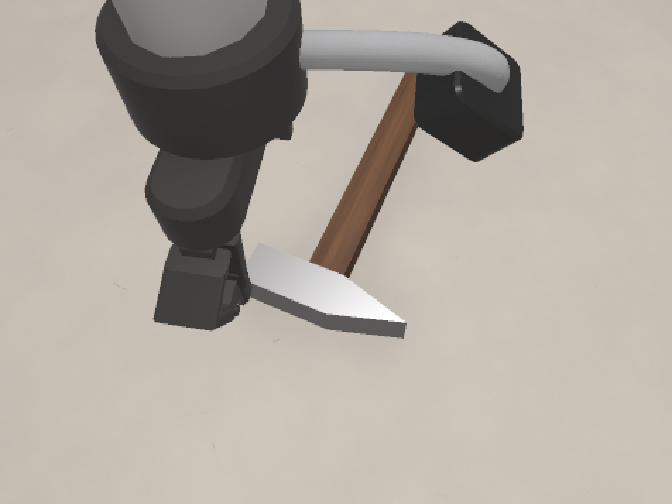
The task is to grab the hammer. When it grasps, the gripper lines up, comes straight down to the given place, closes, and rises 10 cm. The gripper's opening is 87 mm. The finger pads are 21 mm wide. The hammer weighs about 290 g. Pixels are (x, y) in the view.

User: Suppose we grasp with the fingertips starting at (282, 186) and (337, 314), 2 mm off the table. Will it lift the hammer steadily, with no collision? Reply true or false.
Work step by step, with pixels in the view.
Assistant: Way in: a finger hits the hammer at (364, 305).
Answer: false
